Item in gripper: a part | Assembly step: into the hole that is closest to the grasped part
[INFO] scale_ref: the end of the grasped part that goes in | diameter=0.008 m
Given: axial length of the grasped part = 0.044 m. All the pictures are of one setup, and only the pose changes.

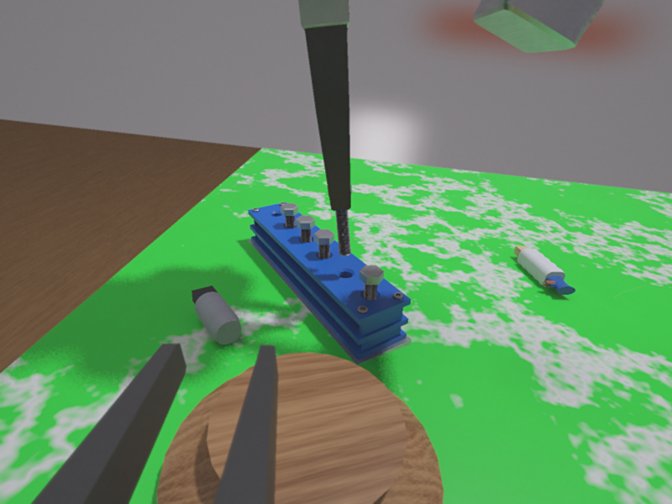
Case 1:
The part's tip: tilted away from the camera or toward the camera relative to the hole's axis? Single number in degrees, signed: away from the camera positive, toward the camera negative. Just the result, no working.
-5.6

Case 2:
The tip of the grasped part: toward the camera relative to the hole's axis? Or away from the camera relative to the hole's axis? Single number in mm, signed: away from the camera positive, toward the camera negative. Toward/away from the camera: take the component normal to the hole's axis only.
-2.8
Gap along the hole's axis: 16.3 mm

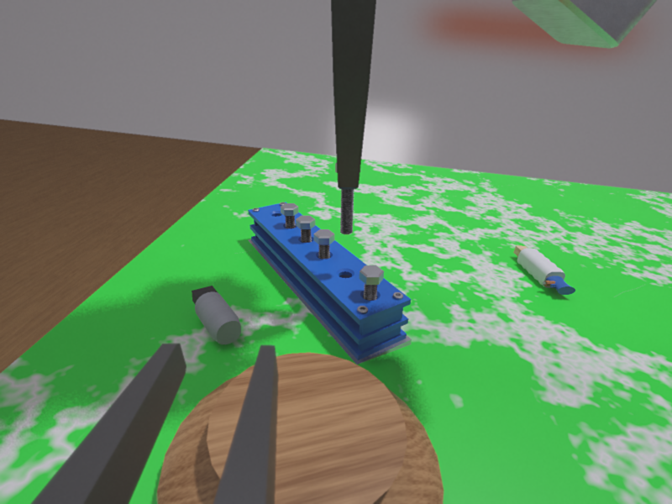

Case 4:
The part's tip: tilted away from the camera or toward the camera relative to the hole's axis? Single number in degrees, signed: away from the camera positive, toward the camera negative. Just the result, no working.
0.0

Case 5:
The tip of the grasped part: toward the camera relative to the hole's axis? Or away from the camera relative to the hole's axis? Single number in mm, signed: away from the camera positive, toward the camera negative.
0.0
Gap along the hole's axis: 29.9 mm

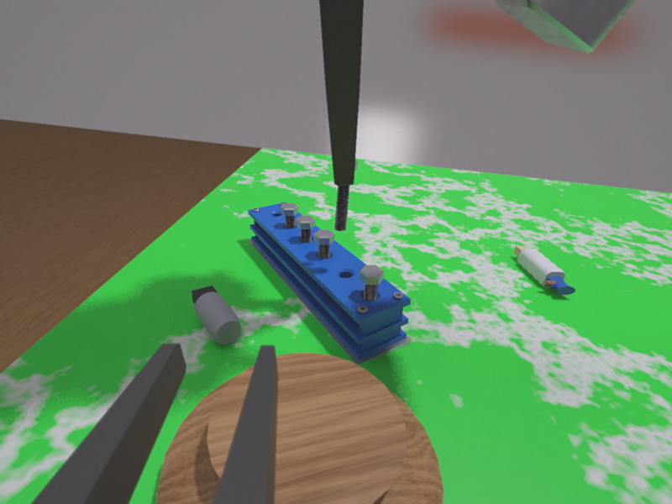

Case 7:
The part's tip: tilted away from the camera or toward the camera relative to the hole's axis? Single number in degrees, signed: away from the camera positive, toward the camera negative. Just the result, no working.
-6.7

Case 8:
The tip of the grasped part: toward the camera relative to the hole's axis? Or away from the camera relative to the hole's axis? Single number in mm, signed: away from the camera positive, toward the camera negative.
6.2
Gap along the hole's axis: 28.6 mm
